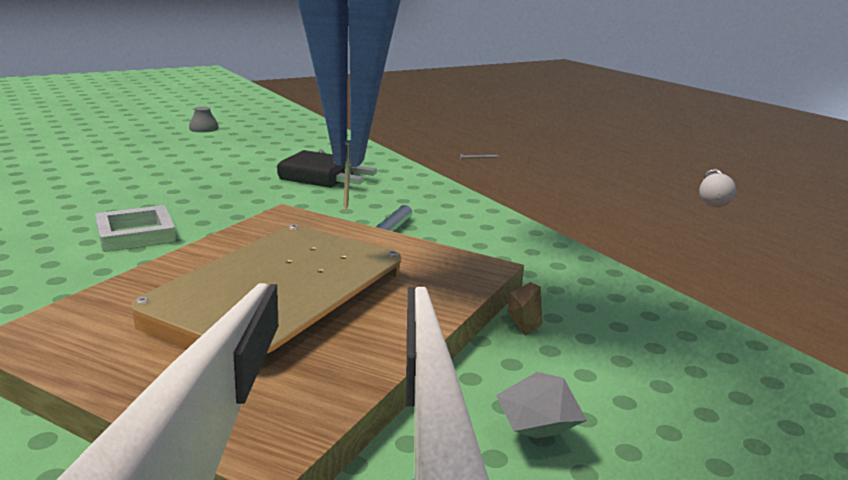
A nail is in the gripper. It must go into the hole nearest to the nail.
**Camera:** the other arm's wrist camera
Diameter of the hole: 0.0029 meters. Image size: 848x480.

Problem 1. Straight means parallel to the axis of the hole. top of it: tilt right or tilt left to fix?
left
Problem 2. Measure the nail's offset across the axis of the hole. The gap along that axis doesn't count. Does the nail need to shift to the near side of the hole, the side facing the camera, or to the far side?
near
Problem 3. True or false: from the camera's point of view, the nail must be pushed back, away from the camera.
False
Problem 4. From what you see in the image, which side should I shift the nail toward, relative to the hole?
The left
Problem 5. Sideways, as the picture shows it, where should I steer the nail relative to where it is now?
Further left
